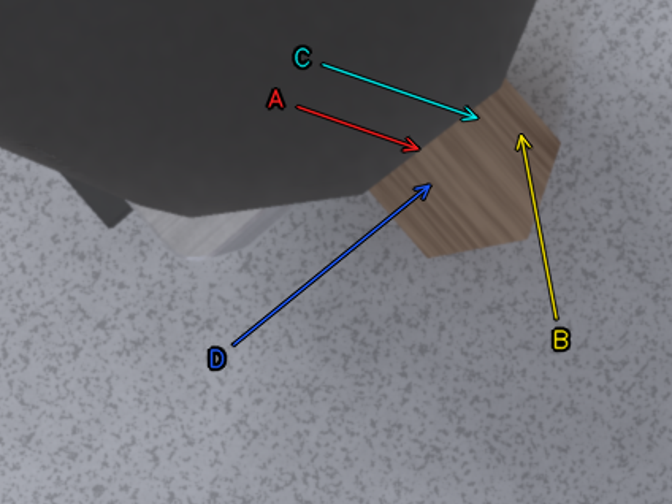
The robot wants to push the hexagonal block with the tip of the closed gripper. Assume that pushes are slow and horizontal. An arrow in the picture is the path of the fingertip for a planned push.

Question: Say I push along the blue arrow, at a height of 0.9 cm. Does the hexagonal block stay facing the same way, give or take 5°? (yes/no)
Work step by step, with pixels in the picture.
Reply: The push goes from (233, 344) to (429, 185).
In the picture, it goes mostly right.
The center of mass is at (461, 162).
The push's line passes through the center of mass.
Pushing right, through the center of mass, slides it with almost no turn.
Answer: yes
